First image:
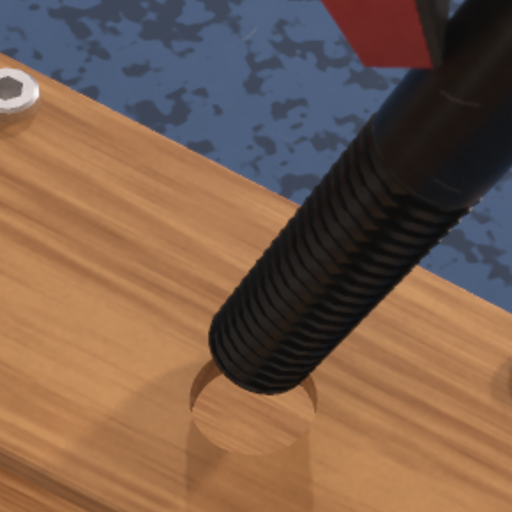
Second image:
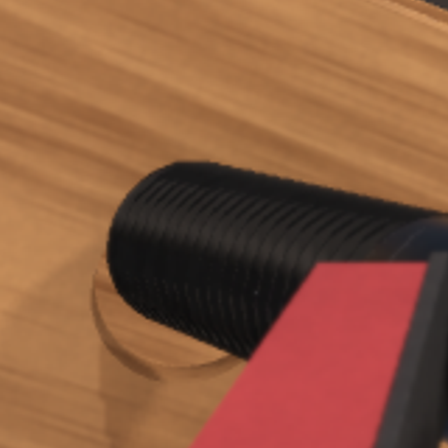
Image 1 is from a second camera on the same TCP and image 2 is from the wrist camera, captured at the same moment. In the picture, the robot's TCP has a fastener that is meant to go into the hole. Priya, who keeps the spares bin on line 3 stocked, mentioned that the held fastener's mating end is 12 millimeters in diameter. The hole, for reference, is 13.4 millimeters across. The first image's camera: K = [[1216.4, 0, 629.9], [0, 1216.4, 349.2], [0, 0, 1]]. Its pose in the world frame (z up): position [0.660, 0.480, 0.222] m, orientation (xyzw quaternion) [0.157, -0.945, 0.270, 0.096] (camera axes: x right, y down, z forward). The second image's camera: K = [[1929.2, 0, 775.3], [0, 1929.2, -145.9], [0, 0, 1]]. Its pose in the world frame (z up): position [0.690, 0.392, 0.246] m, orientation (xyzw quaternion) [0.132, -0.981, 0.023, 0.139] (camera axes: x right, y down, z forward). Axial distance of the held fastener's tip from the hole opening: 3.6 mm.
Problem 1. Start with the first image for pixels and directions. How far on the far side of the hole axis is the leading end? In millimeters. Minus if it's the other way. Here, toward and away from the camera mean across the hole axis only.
4.4
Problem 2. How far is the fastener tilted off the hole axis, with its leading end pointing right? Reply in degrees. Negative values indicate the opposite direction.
-21
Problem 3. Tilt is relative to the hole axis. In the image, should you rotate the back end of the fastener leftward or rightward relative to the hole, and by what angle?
Leftward, 21°
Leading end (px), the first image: [259, 348]
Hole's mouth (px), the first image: [254, 398]
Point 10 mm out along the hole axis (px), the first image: [255, 355]
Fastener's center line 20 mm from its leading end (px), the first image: [338, 258]
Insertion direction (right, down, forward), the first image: [-0.27, 0.48, 0.84]
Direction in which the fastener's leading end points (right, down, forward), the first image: [-0.59, 0.44, 0.68]
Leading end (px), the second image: [184, 242]
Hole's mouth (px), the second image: [186, 292]
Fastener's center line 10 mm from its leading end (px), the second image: [237, 258]
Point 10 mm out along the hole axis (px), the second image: [184, 322]
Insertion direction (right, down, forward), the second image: [-0.28, 0.01, 0.96]
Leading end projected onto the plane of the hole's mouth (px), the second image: [185, 233]
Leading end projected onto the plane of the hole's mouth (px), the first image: [259, 363]
